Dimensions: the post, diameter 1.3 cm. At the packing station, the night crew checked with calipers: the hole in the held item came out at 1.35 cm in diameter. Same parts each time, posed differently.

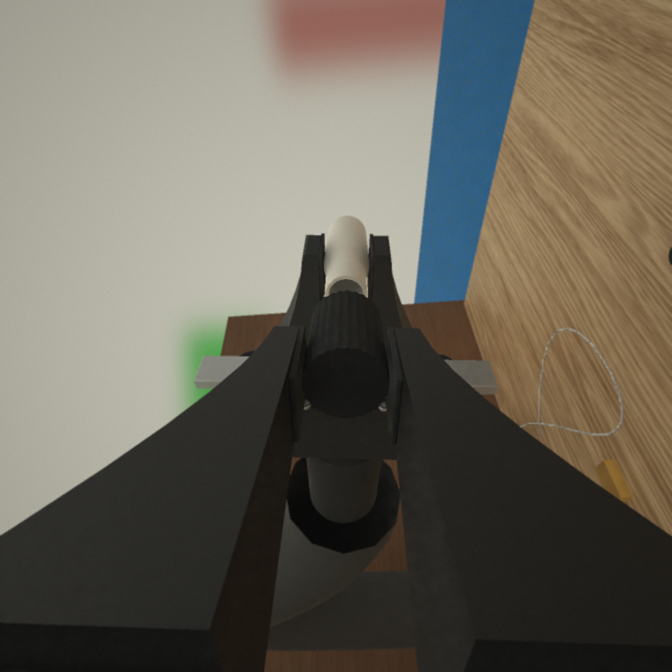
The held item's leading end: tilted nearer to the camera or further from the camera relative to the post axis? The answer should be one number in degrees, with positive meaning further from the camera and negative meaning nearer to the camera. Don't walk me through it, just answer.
0

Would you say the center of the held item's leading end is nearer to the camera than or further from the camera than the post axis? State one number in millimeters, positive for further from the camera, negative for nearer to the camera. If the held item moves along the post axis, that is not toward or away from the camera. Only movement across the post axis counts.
0.0
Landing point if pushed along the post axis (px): (346, 295)

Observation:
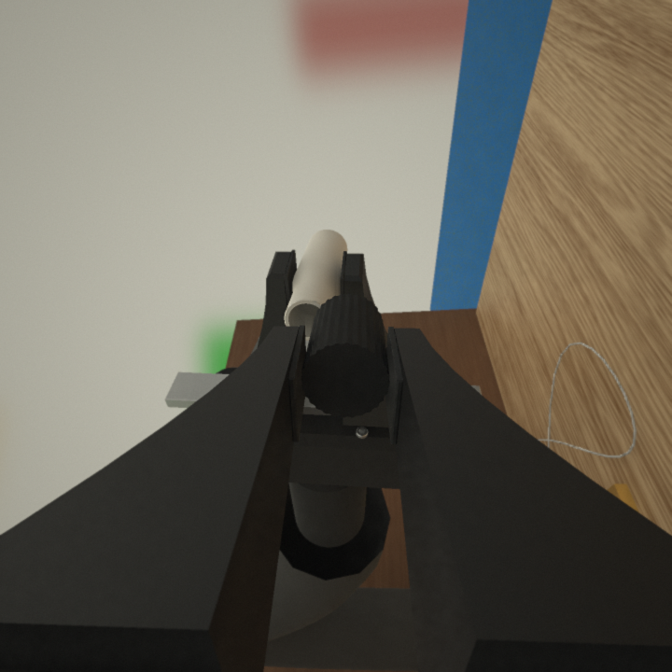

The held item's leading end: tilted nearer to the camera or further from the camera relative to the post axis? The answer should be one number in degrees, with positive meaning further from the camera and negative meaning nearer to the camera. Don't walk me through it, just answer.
+4

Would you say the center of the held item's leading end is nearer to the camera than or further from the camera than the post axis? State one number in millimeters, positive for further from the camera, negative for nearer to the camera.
-2.7
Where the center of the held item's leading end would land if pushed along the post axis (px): (348, 320)

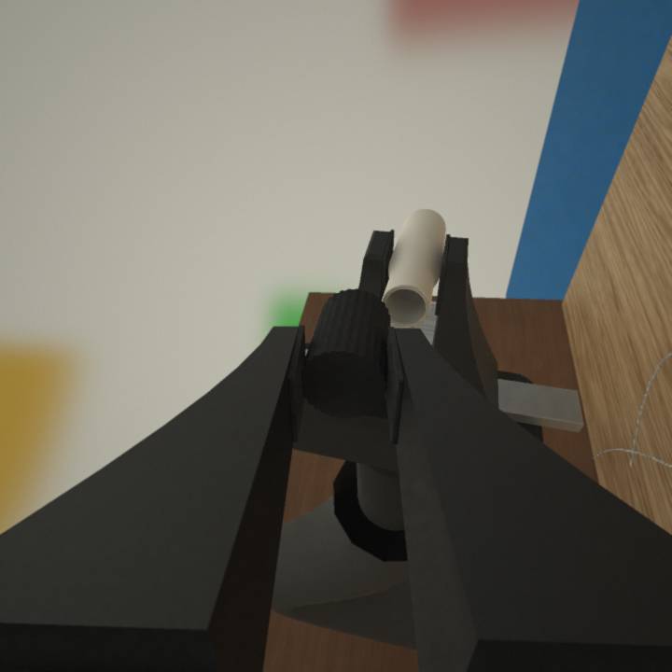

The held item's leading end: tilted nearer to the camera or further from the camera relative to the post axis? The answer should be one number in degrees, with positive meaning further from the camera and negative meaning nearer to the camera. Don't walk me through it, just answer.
+2

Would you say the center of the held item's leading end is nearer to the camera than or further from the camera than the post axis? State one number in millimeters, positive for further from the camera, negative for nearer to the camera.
+5.9
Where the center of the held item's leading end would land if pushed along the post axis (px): (358, 311)

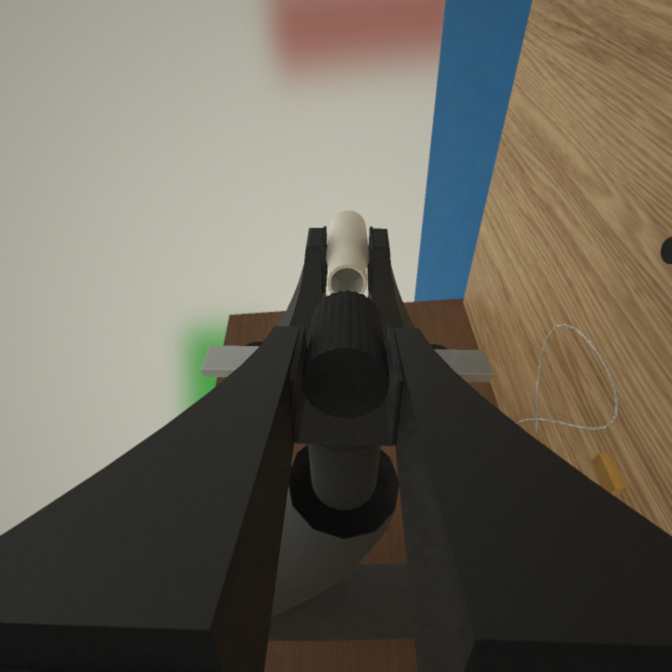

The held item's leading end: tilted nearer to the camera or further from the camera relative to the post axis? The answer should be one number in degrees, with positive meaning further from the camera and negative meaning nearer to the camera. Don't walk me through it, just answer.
0

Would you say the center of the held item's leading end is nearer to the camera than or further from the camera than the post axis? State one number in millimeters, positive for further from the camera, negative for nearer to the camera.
0.0
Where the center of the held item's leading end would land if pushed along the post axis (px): (347, 283)

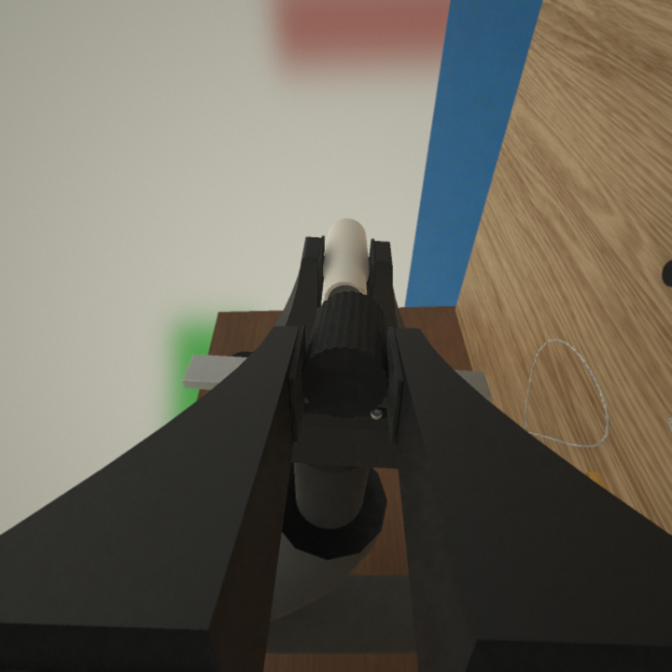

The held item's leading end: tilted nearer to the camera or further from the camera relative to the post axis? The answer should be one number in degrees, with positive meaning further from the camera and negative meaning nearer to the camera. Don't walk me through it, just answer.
+1

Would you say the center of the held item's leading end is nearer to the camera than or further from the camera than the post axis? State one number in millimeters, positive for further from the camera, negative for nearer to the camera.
+0.1
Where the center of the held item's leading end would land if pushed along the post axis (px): (350, 301)

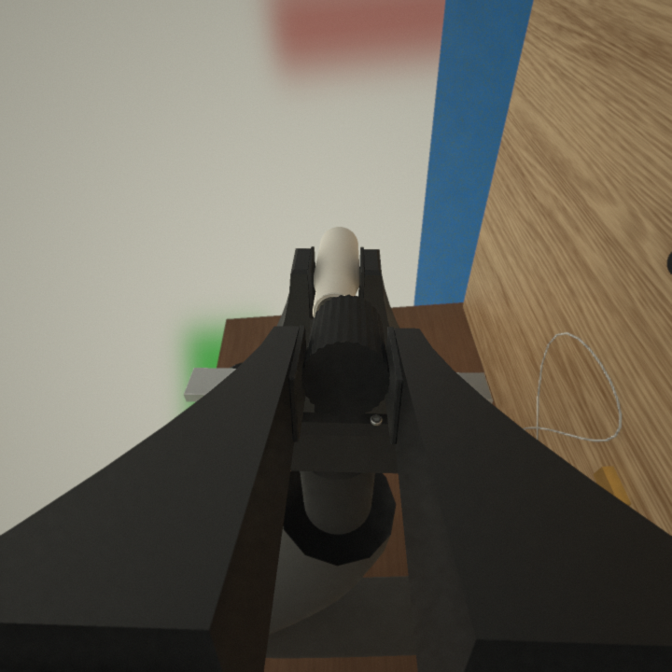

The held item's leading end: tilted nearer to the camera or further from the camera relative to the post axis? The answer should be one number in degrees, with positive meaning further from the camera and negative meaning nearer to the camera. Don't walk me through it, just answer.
+5

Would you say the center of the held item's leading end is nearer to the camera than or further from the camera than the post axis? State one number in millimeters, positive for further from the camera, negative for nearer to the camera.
-1.8
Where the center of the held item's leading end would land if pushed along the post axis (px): (347, 307)

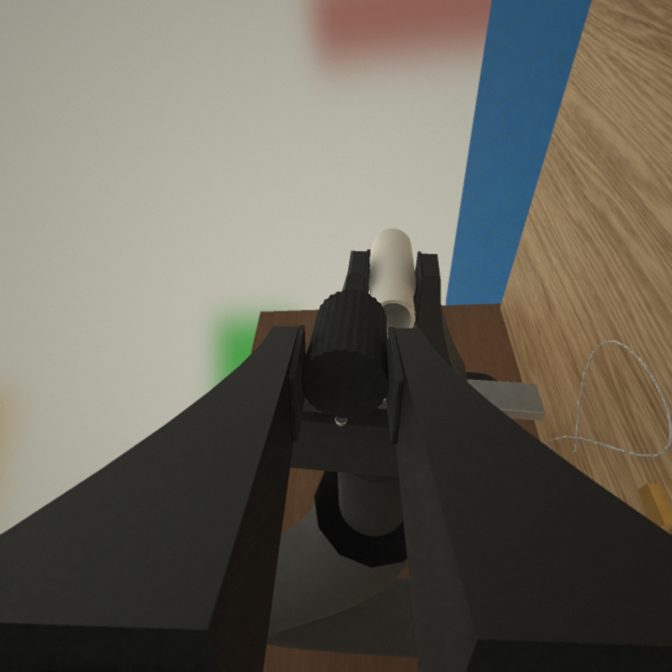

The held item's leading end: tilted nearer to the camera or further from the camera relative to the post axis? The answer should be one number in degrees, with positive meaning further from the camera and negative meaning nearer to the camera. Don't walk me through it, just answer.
-1

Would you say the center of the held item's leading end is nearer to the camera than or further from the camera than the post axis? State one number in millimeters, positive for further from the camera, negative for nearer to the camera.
-4.2
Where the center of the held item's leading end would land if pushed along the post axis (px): (354, 304)
